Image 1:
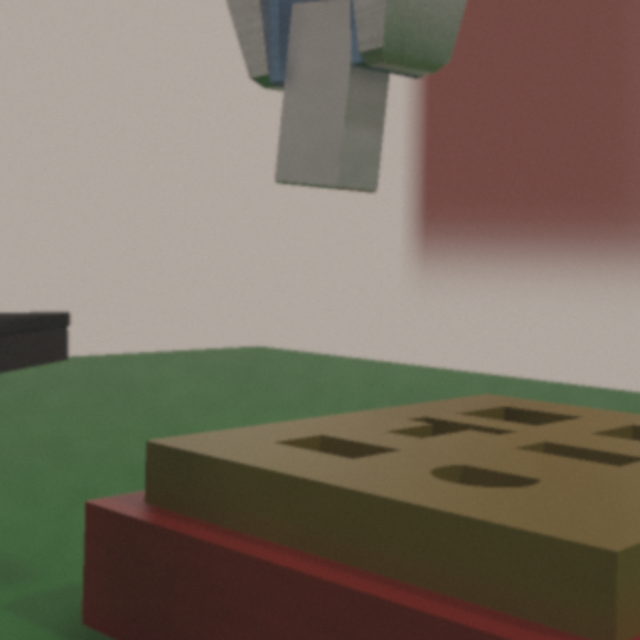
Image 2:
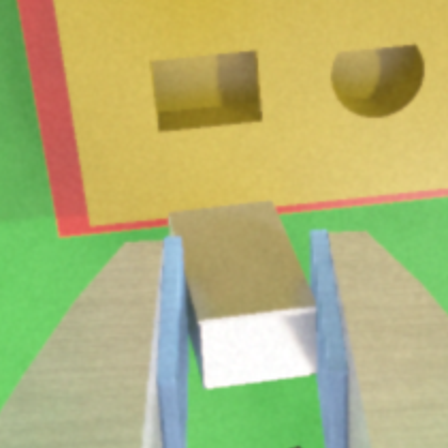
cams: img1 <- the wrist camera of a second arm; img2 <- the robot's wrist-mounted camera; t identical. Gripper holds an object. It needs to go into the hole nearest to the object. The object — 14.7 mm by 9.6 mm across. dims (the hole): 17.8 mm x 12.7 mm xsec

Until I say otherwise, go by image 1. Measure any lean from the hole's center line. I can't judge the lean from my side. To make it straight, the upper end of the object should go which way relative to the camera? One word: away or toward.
away

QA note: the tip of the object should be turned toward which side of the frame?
Right

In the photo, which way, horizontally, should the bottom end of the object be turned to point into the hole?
Right

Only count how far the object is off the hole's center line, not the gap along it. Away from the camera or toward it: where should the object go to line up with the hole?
Away from it

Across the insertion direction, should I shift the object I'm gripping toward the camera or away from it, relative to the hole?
I should shift it away from the camera.

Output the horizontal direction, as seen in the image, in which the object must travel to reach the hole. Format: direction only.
right

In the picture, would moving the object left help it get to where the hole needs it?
No
